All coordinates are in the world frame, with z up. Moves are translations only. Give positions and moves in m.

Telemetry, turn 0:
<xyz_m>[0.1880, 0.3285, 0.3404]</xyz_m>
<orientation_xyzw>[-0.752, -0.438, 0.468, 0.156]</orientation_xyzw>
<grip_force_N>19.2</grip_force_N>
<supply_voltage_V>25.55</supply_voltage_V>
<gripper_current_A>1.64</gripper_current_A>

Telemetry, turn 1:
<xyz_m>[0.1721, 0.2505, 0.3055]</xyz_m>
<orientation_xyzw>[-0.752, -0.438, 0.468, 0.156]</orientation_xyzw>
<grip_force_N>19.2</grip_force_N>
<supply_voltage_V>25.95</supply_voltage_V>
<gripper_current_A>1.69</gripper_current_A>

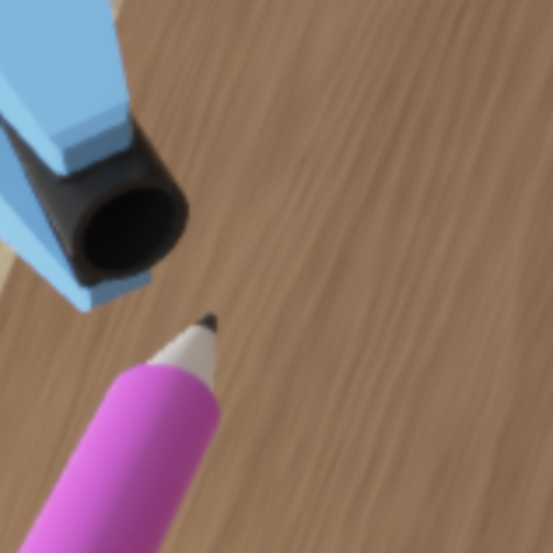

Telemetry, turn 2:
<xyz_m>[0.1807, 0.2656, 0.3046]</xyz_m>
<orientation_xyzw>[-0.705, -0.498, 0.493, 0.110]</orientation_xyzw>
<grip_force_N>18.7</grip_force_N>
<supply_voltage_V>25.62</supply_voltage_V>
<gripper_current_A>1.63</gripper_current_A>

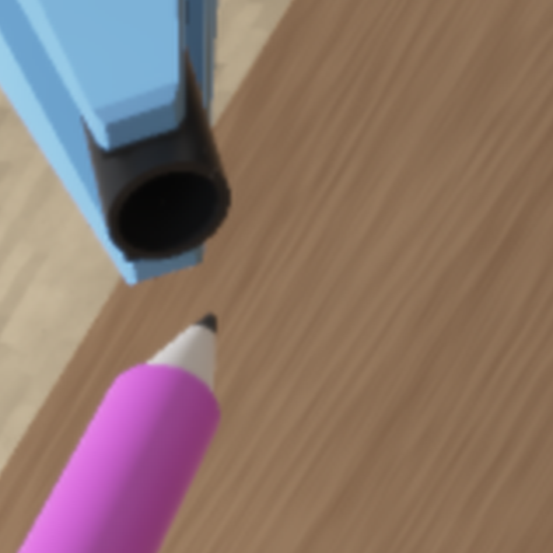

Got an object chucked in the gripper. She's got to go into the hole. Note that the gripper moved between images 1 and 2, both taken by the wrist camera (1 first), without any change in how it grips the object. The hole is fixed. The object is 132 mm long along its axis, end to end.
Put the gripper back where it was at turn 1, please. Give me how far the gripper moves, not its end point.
[-0.0086, -0.0151, 0.0009]
